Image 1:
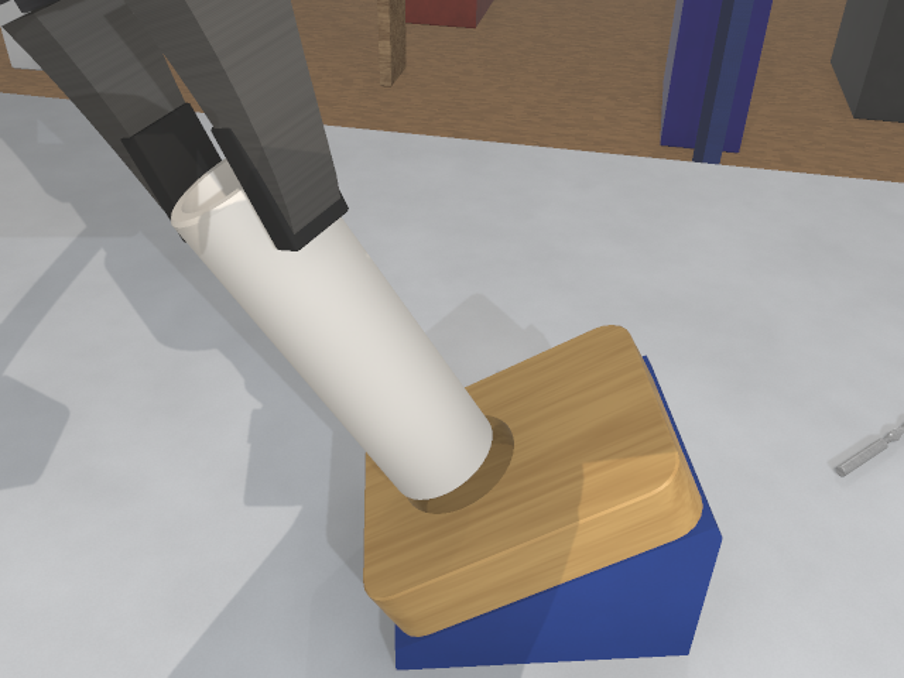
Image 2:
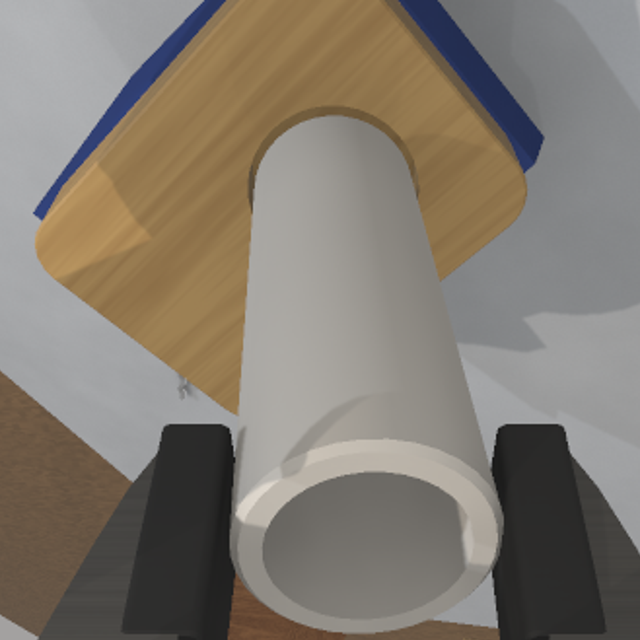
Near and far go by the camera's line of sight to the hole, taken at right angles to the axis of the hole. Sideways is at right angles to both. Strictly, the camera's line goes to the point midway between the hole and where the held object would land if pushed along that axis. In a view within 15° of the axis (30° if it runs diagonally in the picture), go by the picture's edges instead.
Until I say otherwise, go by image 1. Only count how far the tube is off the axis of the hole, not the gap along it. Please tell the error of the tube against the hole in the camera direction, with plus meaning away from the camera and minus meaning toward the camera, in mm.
-1 mm
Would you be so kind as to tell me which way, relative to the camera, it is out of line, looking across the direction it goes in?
Toward the camera
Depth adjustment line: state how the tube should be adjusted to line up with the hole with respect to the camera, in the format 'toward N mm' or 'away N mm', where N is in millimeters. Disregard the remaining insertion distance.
away 1 mm
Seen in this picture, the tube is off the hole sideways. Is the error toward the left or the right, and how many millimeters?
Toward the left, 2 mm
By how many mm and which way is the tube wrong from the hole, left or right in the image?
2 mm left
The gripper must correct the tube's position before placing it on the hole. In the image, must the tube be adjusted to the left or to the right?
To the right
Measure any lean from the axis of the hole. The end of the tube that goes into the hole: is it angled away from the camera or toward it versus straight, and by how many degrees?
Toward the camera, 2°
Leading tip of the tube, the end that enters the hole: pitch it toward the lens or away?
Away
